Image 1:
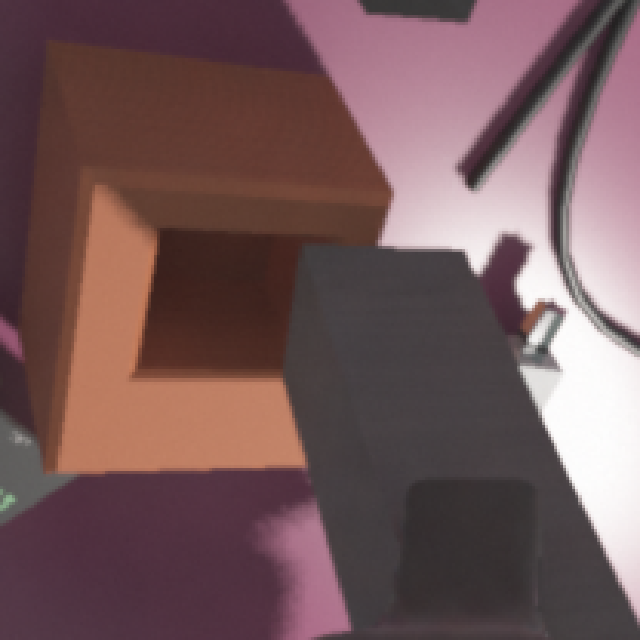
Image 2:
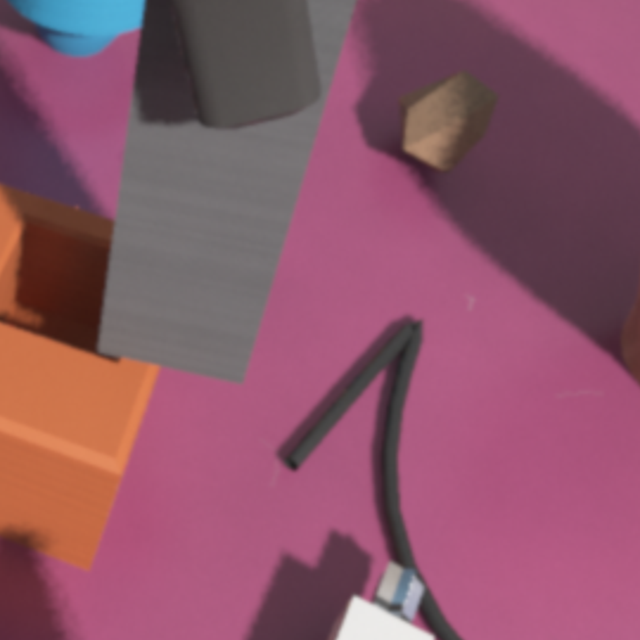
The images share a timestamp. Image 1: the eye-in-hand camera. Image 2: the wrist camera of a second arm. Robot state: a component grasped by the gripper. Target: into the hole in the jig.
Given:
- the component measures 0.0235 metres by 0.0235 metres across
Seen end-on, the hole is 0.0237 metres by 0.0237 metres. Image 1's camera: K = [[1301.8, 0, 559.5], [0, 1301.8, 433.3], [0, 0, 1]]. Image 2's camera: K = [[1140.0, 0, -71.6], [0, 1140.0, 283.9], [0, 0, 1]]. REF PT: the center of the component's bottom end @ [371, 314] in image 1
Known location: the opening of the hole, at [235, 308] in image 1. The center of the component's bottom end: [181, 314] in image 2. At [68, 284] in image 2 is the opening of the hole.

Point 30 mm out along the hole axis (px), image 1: [289, 454]
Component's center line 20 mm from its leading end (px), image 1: [404, 403]
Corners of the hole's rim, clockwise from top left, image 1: [160, 231], [335, 242], [300, 375], [136, 373]
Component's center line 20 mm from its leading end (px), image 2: [198, 232]
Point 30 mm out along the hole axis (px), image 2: [94, 158]
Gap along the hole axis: 1 mm
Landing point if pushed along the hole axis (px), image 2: [179, 318]
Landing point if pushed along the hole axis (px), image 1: [369, 309]

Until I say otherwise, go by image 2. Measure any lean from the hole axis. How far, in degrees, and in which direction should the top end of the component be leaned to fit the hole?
4° to the right

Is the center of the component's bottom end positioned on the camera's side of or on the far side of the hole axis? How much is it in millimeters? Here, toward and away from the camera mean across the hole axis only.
1 mm to the camera's side

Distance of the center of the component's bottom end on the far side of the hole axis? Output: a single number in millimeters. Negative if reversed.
-1

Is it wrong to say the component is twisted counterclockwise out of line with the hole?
No

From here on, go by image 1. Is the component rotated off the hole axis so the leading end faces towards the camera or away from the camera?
Away
